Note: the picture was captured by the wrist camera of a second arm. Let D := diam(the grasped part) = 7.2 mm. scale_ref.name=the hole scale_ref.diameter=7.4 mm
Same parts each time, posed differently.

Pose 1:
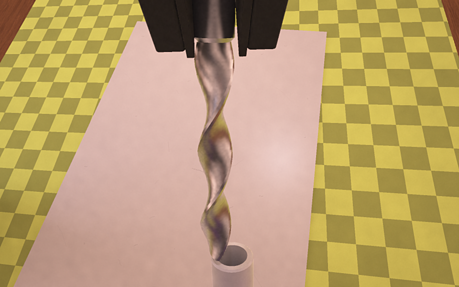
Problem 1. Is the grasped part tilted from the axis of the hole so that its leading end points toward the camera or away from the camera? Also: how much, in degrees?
Away, 5°
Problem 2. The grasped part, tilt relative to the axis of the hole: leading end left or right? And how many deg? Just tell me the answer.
Left, 2°
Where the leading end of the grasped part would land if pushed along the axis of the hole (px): (216, 256)
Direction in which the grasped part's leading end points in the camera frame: [-0.01, 0.92, 0.40]

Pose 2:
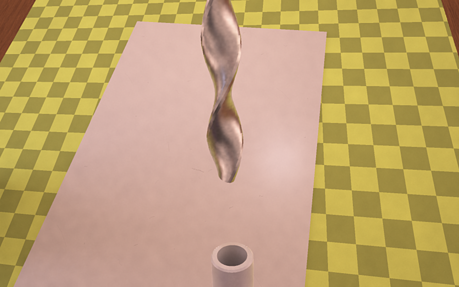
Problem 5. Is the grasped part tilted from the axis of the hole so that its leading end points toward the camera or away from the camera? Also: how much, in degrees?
Toward, 1°
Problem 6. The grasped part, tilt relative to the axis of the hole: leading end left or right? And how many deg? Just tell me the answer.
0°
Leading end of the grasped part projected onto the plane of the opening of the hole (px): (229, 267)
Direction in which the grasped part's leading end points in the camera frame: [0.03, 0.95, 0.31]

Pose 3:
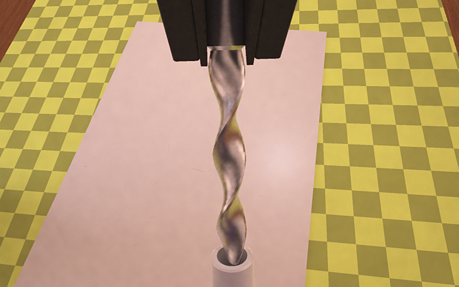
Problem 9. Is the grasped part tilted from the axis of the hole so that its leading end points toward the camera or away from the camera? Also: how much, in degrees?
0°
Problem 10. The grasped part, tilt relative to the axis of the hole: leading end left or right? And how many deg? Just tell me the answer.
0°
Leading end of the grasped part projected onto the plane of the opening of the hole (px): (232, 255)
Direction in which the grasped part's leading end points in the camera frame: [0.03, 0.95, 0.33]

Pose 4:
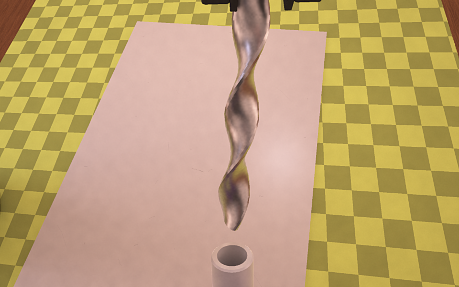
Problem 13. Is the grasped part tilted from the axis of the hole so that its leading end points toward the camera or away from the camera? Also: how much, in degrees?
0°
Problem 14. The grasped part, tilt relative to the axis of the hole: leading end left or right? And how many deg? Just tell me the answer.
Left, 6°
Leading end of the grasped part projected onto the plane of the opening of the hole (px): (232, 255)
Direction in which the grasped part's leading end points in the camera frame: [-0.08, 0.94, 0.33]

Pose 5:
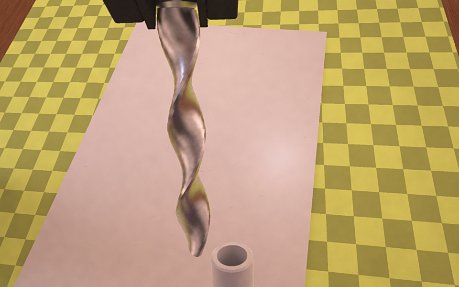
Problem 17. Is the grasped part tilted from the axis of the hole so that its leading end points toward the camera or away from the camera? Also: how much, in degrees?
0°
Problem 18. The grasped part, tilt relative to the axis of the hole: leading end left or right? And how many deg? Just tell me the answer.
0°
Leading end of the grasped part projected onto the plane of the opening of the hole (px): (197, 270)
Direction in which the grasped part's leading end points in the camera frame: [0.03, 0.94, 0.33]

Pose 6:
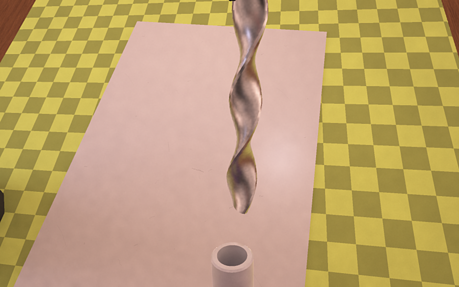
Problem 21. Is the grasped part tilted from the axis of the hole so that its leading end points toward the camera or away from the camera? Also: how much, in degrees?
Toward, 2°
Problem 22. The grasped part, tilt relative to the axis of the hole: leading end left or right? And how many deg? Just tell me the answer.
Left, 3°
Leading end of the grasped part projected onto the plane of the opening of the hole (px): (240, 246)
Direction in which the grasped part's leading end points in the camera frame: [-0.03, 0.95, 0.30]

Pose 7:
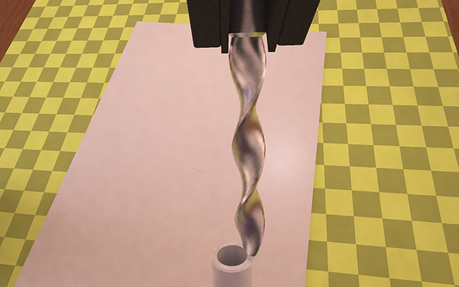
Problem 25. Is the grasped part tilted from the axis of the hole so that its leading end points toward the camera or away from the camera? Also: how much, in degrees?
Away, 1°
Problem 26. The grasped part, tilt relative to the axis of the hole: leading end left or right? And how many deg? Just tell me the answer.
0°
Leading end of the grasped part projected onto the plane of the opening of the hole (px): (249, 254)
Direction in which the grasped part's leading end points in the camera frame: [0.03, 0.94, 0.34]

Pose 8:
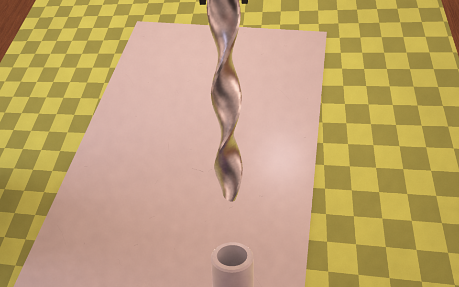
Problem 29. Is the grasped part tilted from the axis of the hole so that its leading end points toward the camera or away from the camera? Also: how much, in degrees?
0°
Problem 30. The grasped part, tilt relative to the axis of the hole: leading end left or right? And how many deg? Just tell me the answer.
0°
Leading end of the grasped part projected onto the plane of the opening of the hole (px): (230, 232)
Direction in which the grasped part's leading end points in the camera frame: [0.03, 0.95, 0.33]
